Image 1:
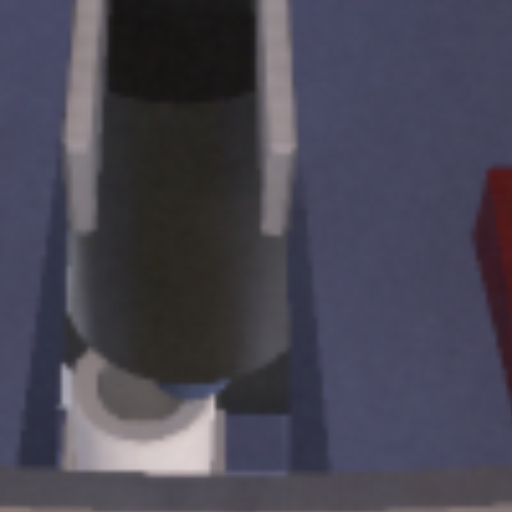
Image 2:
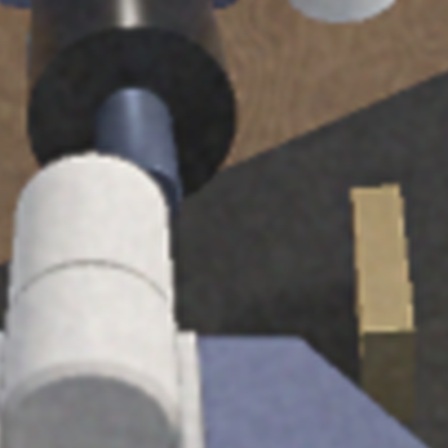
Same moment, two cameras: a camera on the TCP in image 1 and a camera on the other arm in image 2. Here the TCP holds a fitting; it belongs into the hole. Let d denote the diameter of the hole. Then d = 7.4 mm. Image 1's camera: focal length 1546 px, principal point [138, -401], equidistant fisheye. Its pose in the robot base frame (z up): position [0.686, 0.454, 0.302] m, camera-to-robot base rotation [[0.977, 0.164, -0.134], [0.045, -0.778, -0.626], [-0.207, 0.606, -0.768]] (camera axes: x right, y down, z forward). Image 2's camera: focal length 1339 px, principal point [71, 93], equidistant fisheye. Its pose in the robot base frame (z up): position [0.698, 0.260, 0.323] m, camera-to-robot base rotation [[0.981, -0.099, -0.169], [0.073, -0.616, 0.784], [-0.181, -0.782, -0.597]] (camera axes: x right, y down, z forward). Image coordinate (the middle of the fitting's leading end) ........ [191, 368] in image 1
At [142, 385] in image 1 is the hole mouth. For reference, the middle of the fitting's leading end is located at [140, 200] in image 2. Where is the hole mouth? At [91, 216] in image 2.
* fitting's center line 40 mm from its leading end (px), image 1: [184, 16]
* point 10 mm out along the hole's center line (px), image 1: [142, 319]
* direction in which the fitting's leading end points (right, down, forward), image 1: [0.03, 0.87, 0.49]
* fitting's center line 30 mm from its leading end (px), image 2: [123, 32]
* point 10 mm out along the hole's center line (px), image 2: [91, 147]
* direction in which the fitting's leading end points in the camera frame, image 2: [0.01, 0.48, -0.88]
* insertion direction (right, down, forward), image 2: [-0.02, 0.49, -0.87]
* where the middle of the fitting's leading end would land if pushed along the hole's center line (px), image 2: [141, 218]
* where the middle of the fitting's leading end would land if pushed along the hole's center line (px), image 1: [191, 384]
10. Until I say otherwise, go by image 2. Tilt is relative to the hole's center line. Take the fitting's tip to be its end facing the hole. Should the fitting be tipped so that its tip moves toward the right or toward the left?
Its tip should move toward the left.
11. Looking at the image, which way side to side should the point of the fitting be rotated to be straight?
Left
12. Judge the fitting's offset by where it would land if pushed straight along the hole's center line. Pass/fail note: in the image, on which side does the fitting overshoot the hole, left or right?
Right
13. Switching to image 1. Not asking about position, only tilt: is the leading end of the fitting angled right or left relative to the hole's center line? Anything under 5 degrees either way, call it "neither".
neither
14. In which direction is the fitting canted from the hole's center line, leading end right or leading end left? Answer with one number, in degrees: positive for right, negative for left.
2
